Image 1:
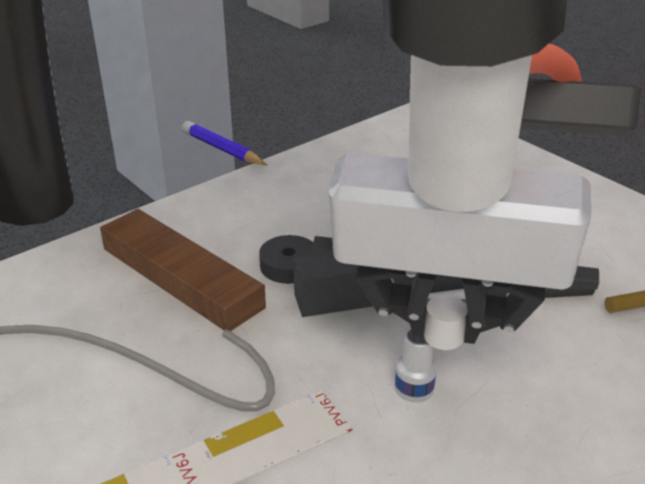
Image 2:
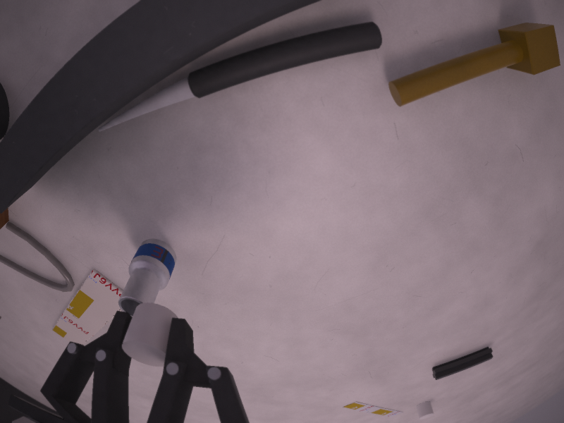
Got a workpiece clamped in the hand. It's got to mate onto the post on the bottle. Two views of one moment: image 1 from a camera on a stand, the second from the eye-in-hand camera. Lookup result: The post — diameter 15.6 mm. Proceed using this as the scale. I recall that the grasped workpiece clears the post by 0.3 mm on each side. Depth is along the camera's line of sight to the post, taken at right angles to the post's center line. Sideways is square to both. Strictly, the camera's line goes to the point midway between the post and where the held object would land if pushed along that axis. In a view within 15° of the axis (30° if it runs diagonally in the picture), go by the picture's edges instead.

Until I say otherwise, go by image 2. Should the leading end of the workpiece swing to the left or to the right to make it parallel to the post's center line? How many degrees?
Right, 1°
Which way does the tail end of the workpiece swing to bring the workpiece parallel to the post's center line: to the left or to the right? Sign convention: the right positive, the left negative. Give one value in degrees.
-1
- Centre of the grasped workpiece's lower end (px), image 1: (443, 336)
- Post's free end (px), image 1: (419, 335)
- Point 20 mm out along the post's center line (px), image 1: (422, 305)
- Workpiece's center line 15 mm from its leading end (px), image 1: (446, 314)
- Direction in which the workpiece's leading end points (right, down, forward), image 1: [0.01, 0.80, 0.59]
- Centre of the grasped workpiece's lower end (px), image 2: (157, 317)
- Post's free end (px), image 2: (133, 308)
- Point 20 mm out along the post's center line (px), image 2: (119, 345)
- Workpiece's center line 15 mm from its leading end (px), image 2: (148, 346)
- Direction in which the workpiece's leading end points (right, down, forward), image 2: [-0.02, -0.55, 0.84]
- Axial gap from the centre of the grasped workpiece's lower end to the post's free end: 2.5 mm
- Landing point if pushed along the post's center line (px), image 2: (159, 312)
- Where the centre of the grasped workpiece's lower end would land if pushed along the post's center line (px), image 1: (443, 340)
